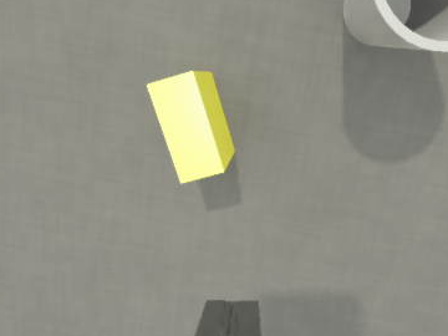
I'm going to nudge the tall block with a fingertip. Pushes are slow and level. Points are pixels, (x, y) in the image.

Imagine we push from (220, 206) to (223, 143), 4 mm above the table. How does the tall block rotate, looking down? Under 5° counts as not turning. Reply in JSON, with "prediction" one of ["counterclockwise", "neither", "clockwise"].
{"prediction": "counterclockwise"}
